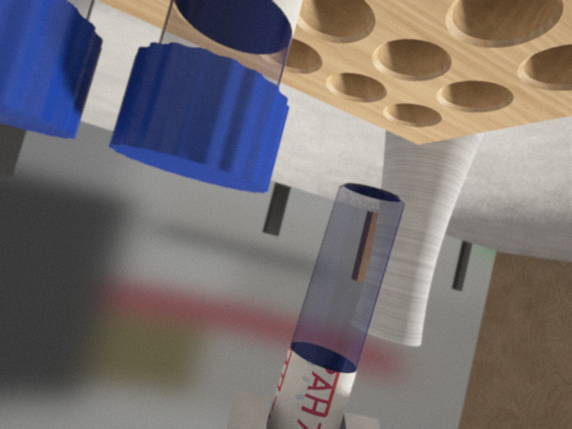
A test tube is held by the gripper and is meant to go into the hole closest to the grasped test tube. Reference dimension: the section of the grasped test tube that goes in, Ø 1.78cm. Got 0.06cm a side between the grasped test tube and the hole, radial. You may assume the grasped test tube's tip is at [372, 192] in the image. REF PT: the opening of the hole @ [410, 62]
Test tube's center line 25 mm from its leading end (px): [344, 283]
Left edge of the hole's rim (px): [376, 57]
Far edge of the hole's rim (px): [406, 78]
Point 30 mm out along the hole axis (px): [385, 165]
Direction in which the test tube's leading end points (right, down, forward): [0.30, -0.95, 0.06]
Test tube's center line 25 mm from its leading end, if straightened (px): [350, 284]
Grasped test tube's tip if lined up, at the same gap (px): [378, 195]

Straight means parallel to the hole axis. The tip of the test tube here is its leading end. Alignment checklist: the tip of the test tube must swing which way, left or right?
left

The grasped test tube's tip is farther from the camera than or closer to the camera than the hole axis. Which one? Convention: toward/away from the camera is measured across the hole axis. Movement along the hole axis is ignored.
Closer

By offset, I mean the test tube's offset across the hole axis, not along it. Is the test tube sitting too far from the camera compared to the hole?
No

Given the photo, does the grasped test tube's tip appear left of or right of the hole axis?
Left

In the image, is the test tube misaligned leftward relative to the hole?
Yes
